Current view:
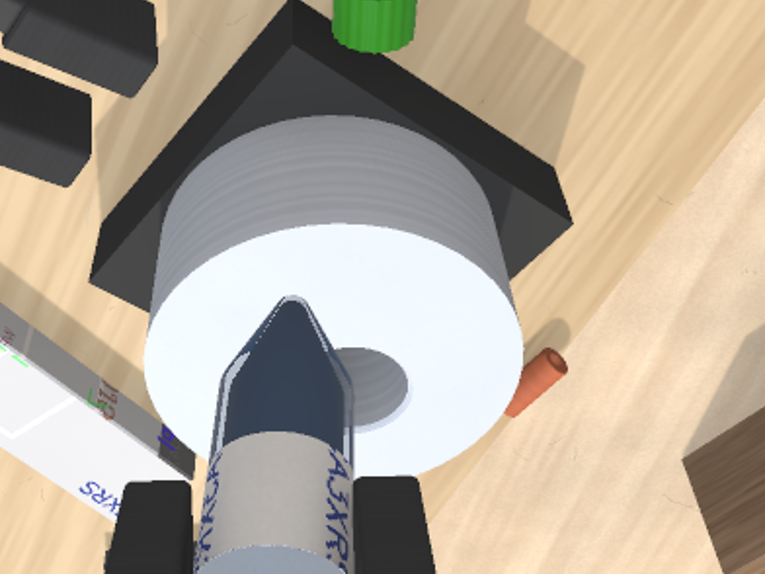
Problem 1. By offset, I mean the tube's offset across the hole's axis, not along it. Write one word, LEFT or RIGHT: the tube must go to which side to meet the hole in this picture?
RIGHT
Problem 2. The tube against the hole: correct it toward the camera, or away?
away
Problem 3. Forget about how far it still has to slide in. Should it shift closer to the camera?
No
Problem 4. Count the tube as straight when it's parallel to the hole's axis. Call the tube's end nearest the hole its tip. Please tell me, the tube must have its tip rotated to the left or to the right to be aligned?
To the left.
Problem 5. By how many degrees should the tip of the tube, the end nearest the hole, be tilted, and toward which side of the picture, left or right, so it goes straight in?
3° to the left
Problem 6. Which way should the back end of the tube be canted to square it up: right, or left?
It should be canted right.
